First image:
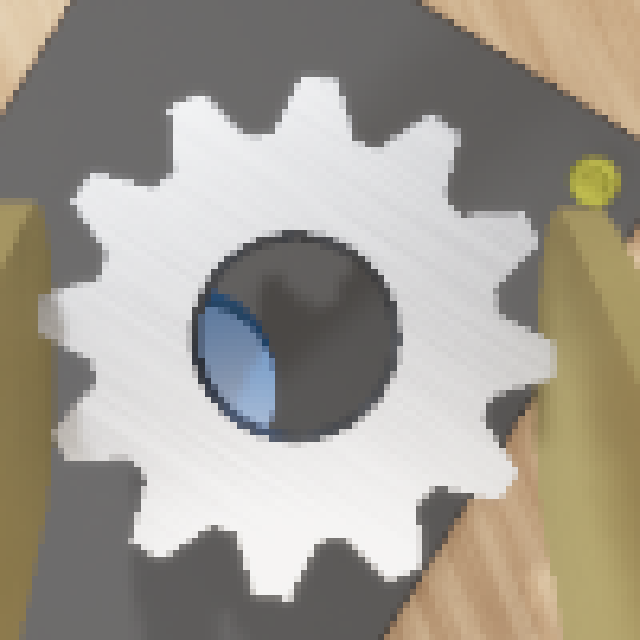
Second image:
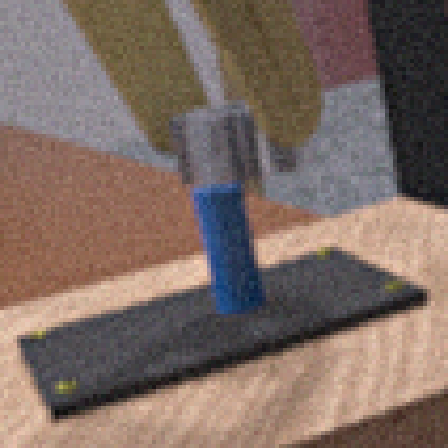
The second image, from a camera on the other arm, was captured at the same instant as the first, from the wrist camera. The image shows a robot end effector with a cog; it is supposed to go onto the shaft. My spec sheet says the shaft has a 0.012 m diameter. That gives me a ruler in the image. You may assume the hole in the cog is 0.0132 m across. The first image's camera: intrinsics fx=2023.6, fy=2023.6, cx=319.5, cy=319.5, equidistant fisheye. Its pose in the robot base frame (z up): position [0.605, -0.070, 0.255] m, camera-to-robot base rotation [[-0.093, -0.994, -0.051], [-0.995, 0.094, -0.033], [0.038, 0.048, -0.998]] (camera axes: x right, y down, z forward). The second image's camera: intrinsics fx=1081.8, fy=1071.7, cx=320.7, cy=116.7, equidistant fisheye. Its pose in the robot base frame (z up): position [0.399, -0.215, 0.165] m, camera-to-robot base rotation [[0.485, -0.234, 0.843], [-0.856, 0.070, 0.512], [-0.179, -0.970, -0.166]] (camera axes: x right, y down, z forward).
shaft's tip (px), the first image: (191, 389)
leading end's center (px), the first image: (295, 336)
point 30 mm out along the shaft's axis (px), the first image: (177, 433)
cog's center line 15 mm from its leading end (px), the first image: (295, 337)
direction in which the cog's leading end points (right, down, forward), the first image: [-0.01, 0.00, 1.00]
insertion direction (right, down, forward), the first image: [-0.04, -0.05, 1.00]
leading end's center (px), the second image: (249, 171)
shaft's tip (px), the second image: (216, 186)
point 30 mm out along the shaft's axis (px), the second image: (191, 61)
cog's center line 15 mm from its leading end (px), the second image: (237, 107)
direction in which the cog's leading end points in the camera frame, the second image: [0.17, 0.98, 0.11]
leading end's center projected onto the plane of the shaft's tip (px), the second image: (251, 181)
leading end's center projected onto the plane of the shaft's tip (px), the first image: (294, 334)
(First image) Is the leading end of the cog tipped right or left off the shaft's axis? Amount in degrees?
right, 1°
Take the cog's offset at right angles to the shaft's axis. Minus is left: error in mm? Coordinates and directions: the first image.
7.3 mm
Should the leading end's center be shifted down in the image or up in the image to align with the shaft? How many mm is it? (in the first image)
down, 3.9 mm
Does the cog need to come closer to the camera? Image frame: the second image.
No.
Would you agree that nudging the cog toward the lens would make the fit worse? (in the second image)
Yes
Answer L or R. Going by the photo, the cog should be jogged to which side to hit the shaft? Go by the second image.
L
